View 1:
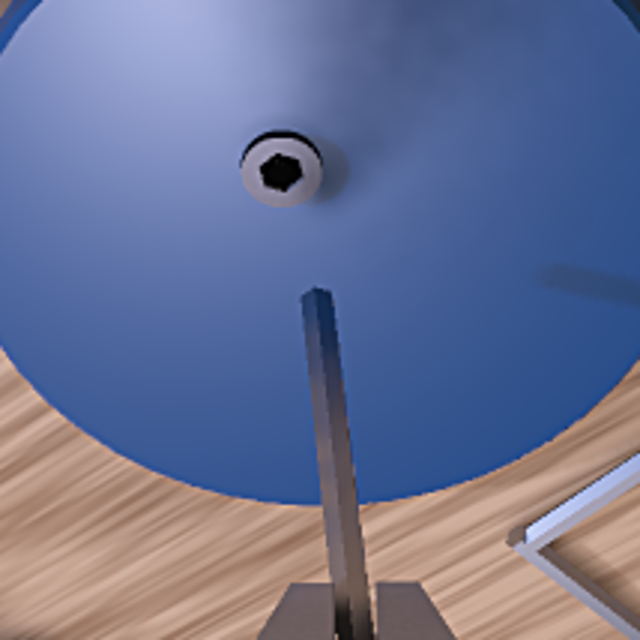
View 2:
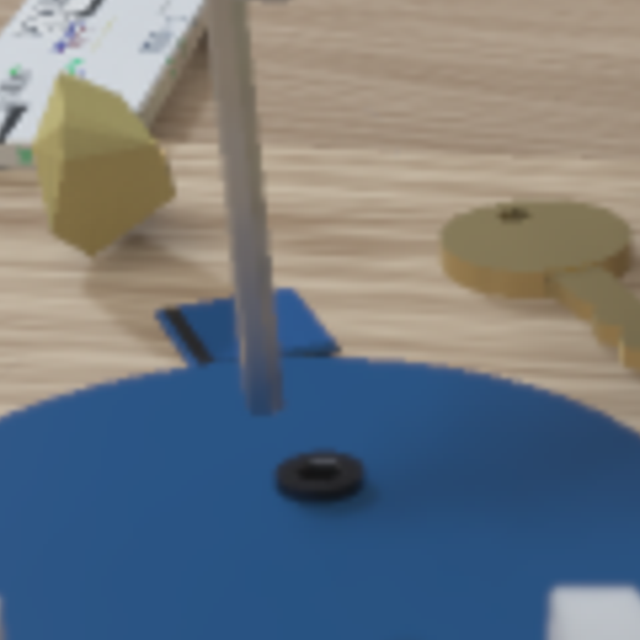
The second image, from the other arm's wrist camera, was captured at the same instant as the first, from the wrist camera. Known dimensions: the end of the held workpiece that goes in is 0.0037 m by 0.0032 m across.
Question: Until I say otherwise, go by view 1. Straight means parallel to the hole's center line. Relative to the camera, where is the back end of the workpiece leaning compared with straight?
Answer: Away from the camera
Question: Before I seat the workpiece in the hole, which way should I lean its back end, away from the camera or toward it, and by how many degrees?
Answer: Toward the camera, by 4.7 degrees.
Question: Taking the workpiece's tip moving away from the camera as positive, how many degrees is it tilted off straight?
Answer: -4.7°
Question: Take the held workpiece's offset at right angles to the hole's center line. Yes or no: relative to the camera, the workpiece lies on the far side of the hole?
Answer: Yes
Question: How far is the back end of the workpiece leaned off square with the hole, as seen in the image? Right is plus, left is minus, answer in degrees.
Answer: 3.7°
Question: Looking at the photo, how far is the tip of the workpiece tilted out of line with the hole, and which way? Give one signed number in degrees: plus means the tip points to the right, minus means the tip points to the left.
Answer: -3.7°
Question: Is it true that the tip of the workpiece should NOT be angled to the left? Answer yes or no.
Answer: yes
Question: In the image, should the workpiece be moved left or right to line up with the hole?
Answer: Left
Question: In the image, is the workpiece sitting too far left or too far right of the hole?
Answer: Right
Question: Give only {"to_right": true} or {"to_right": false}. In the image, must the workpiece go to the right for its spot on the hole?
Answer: {"to_right": false}
